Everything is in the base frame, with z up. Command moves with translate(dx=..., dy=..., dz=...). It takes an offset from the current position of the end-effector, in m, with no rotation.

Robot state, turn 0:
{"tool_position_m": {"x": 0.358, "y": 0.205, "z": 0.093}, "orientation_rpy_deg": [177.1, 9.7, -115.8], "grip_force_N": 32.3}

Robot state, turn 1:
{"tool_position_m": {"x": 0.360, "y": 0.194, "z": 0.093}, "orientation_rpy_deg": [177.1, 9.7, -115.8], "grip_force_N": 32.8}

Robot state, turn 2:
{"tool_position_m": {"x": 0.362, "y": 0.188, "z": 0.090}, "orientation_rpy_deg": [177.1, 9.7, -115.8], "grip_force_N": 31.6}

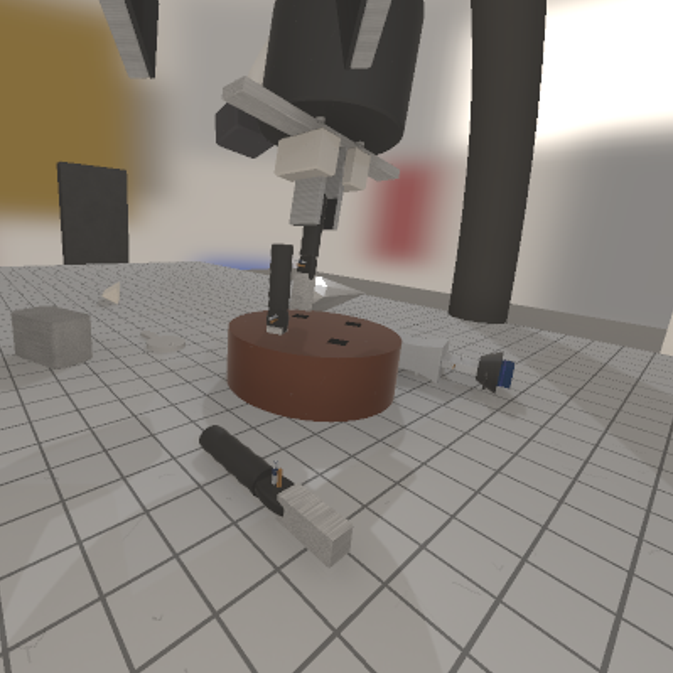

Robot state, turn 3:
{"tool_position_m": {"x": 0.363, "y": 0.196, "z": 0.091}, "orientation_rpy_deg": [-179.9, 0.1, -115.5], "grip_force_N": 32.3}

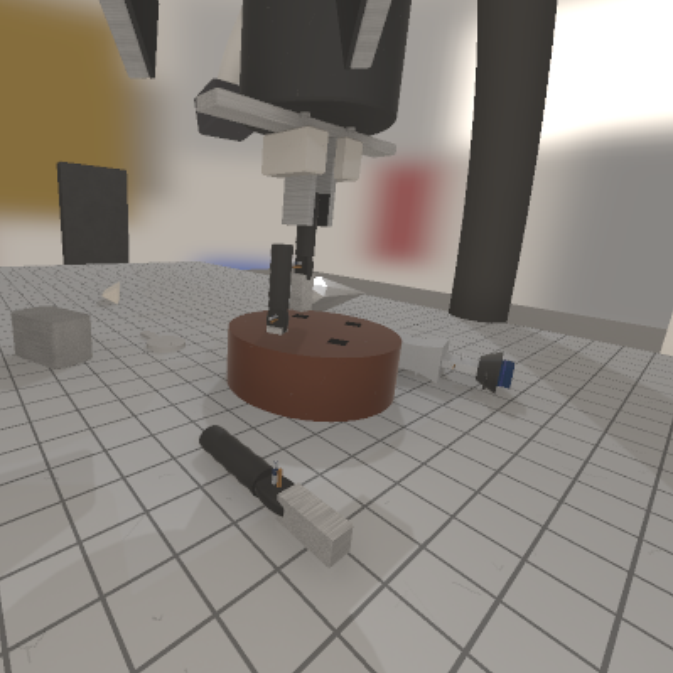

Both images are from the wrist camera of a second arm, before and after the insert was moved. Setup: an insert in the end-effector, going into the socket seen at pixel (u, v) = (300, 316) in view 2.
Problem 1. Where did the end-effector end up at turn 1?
{"x": 0.360, "y": 0.194, "z": 0.093}

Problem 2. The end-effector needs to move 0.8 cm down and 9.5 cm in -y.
translate(dx=0.000, dy=-0.095, dz=-0.008)
